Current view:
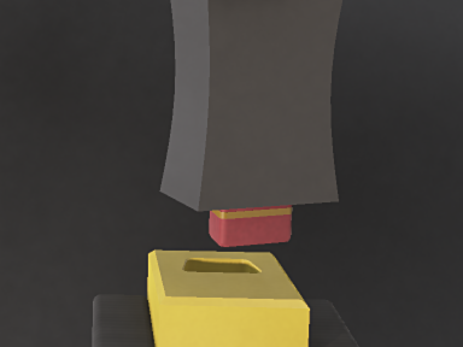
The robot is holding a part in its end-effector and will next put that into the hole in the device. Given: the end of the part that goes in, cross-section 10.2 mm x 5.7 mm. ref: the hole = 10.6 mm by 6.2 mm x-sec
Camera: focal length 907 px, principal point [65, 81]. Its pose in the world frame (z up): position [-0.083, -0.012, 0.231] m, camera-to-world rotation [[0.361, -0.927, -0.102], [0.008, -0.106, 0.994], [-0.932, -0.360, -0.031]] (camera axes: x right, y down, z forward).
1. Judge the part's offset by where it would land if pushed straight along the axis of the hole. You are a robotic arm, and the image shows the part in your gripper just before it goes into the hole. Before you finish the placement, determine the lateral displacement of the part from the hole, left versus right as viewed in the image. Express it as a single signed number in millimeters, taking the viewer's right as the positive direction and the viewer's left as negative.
+3 mm
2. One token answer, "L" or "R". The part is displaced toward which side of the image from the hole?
R
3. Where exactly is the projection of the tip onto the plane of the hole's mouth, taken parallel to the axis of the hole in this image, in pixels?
[244, 290]
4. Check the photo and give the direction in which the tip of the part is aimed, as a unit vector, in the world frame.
[-0.94, 0.00, -0.35]
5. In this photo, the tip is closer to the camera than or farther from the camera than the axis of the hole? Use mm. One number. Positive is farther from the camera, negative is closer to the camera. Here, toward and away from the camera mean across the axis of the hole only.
-10
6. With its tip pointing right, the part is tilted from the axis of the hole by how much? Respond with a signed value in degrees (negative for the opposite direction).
0
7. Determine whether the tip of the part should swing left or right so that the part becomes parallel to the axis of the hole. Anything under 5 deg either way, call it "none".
none
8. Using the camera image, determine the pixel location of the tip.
[246, 238]
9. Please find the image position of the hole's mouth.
[219, 265]
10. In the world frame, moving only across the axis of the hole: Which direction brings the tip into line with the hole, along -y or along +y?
+y
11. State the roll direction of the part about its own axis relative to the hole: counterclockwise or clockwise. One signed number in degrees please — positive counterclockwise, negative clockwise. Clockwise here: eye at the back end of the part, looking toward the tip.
20
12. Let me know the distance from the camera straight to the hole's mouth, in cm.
13.2 cm
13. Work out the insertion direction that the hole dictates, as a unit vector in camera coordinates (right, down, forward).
[-0.01, 0.99, 0.11]
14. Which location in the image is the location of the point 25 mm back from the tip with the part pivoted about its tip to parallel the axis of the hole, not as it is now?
[253, 44]
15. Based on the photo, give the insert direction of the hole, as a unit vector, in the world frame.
[-0.94, 0.00, -0.35]
